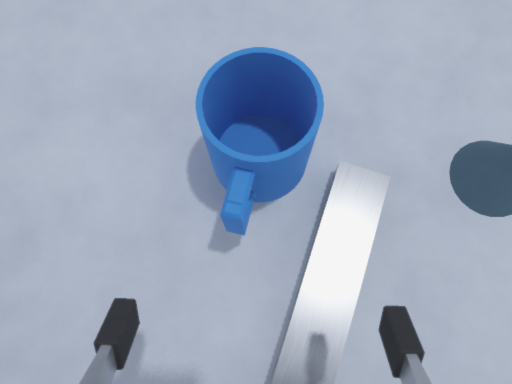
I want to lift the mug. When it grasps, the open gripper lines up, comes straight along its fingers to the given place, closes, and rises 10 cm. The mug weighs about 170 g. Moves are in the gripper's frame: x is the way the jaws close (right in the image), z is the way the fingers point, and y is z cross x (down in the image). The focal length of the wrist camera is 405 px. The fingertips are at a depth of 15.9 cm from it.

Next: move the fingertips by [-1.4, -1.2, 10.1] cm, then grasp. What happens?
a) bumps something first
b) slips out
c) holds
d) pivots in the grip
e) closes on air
c
